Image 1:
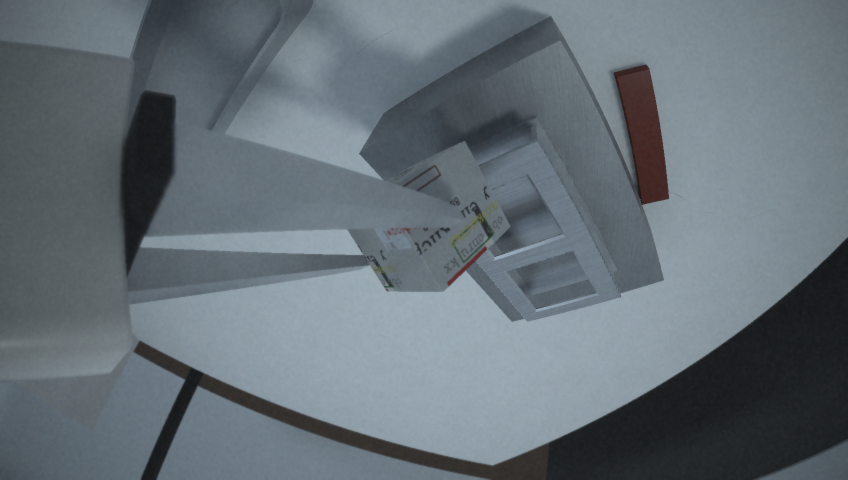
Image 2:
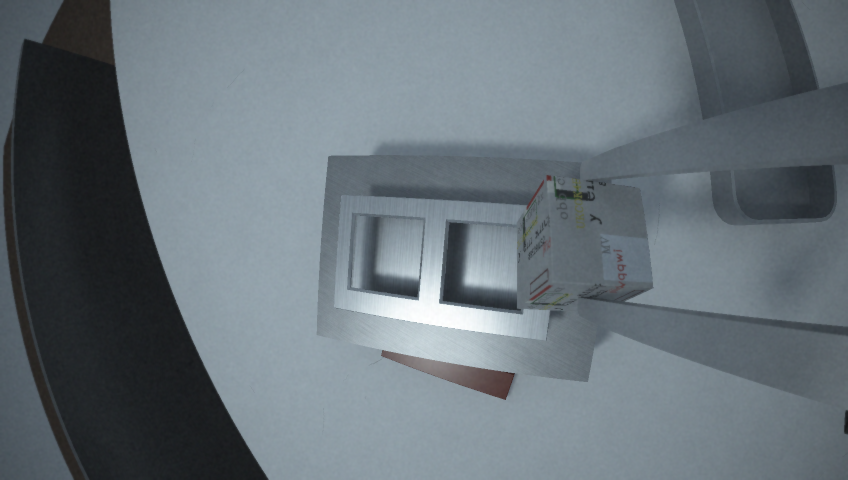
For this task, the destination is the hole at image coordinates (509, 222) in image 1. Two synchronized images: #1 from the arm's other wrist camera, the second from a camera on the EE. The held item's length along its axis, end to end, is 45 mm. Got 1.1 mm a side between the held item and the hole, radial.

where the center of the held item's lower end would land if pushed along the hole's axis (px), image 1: (462, 172)
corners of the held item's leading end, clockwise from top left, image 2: (517, 224), (593, 231), (598, 311), (517, 307)
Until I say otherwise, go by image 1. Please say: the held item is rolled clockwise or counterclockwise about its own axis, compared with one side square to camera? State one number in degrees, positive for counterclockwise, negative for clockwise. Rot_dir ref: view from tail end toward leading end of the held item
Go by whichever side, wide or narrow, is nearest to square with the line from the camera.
-13
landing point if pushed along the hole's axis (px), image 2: (558, 265)
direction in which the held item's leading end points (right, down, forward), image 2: [-0.03, 0.35, 0.94]
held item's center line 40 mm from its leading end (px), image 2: (595, 235)
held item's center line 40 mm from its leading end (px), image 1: (394, 242)
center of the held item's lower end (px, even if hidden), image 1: (457, 193)
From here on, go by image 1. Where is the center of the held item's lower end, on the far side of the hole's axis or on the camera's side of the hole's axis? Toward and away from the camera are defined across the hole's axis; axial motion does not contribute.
camera's side
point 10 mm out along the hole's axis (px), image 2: (480, 267)
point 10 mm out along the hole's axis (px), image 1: (508, 235)
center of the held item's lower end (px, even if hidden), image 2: (558, 267)
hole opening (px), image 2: (484, 266)
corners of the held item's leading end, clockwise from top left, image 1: (411, 166), (465, 141), (509, 225), (451, 236)
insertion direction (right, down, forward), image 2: [0.33, -0.01, 0.94]
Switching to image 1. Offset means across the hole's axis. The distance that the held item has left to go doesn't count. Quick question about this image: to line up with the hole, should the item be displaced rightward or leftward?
It should be displaced rightward.
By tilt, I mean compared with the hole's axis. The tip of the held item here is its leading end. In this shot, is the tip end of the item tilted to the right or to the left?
It's tilted to the right.
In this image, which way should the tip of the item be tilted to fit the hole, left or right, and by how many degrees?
Left, 30 degrees
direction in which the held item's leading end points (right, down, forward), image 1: [0.66, -0.54, 0.52]
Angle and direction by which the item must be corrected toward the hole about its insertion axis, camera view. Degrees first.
4° clockwise
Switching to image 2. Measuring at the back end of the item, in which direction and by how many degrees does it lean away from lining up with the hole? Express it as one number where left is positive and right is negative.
-20°
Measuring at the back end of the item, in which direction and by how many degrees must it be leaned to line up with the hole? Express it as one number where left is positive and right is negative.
+20°
